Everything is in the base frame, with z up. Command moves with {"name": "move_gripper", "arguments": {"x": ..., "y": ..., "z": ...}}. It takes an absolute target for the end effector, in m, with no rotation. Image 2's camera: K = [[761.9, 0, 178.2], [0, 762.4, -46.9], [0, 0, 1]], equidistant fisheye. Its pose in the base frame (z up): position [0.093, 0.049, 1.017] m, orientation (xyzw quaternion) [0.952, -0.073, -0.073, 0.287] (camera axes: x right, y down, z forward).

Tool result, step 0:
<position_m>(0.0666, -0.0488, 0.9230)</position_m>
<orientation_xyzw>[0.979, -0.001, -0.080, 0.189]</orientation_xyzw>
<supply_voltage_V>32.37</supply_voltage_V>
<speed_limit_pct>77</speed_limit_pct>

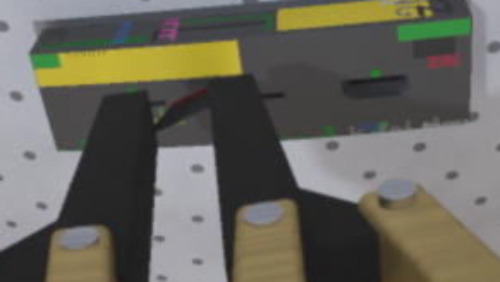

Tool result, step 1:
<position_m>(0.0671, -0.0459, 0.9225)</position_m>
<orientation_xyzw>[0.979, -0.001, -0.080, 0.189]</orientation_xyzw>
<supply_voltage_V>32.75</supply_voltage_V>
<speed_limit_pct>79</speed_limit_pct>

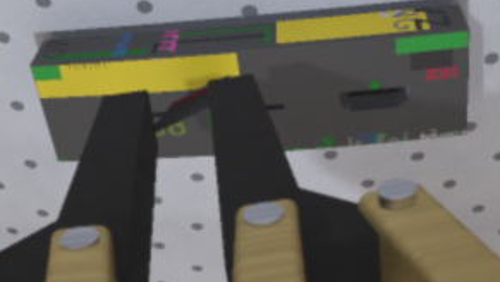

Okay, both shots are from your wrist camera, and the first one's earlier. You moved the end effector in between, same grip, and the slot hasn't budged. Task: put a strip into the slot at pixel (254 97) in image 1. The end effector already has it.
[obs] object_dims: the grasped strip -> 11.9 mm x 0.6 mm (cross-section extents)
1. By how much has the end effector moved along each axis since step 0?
(0.0005, 0.0029, -0.0005)
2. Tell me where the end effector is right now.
(0.0671, -0.0459, 0.9225)
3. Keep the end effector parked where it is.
{"name": "move_gripper", "arguments": {"x": 0.0671, "y": -0.0459, "z": 0.9225}}
